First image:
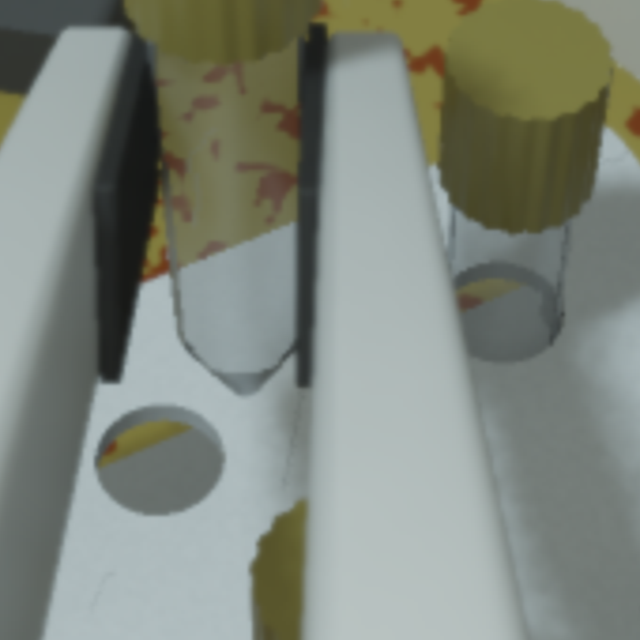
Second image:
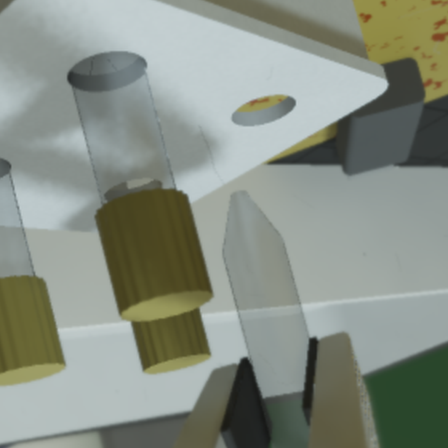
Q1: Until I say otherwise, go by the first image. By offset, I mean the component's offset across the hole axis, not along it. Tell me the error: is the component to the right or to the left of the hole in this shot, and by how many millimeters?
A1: To the right, 7 millimeters
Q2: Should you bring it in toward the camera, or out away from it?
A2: Out away from it
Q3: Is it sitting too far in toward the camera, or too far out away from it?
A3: Too far in toward the camera
